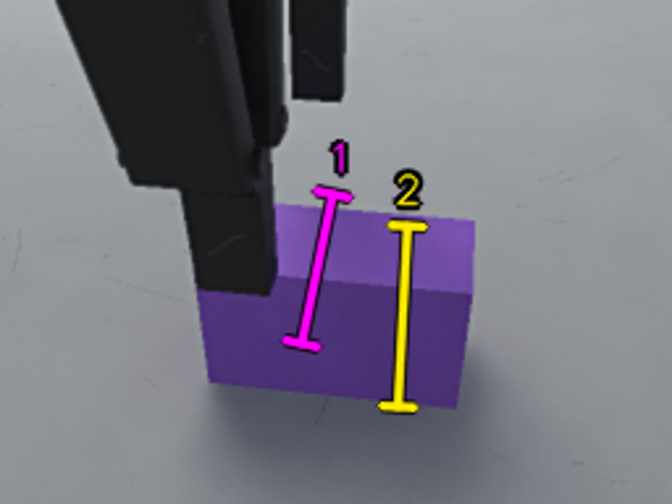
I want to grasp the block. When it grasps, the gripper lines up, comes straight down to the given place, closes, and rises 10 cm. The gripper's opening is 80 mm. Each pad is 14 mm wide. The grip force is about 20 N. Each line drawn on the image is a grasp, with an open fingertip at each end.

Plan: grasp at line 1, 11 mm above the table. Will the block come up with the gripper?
No.
